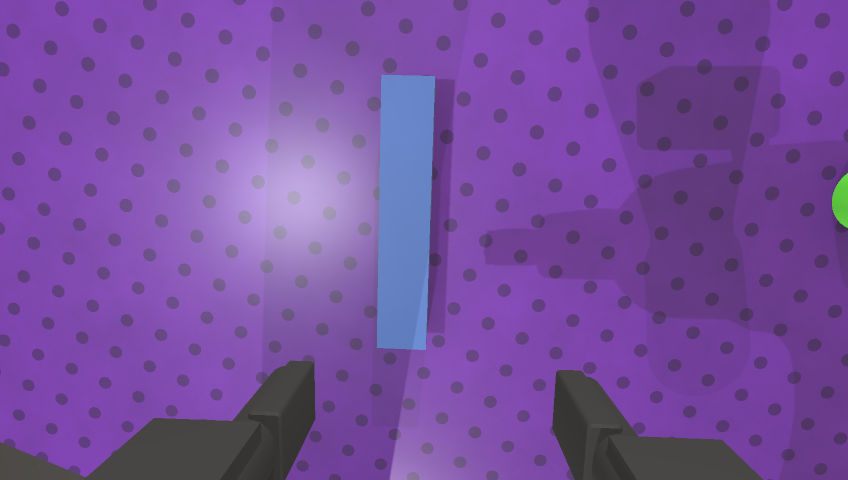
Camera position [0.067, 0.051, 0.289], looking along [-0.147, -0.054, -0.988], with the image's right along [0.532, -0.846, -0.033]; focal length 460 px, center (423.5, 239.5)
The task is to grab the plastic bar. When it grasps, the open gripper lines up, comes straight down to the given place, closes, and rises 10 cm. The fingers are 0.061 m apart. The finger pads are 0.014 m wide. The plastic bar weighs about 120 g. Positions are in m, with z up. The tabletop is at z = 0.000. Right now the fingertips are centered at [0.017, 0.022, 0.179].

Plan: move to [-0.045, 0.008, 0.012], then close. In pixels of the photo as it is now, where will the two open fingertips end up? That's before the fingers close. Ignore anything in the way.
[355, 353] and [450, 356]

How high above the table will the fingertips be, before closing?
0.012 m

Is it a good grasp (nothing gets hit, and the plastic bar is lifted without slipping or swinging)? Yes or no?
No

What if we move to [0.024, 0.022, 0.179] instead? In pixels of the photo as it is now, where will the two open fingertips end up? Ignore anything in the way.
[327, 371] and [568, 380]

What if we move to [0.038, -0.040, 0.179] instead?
[558, 451] and [800, 460]
